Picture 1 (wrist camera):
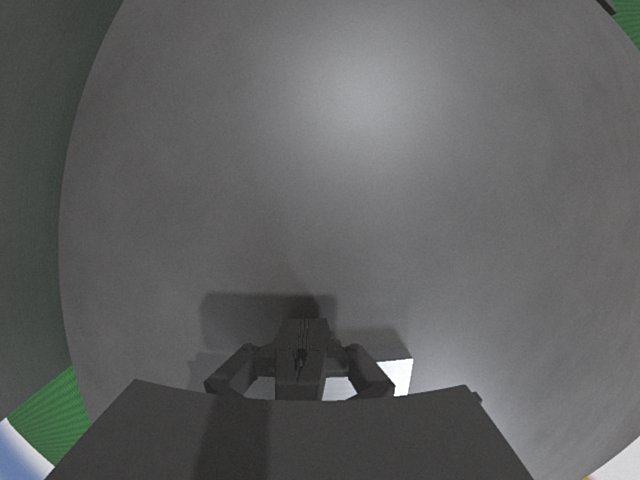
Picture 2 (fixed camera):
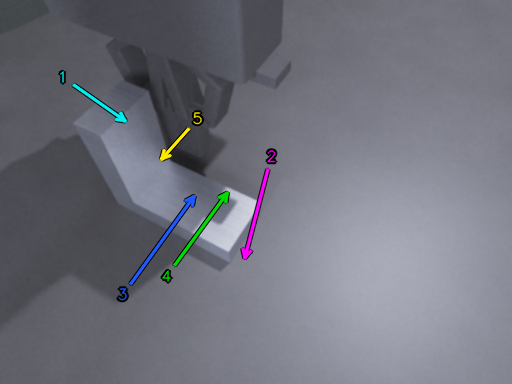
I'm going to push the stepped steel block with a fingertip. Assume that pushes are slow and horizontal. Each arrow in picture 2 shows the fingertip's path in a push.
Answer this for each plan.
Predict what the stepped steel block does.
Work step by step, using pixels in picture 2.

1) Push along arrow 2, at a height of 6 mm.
Center of mass: (161, 178)
Path: (267, 169) to (244, 257)
Looking along the push, its line passes 49 mm left of the center of mass.
Pushing on the left turns it clockwise.
Answer: It slides, and turns clockwise by about 35° (seen from above).
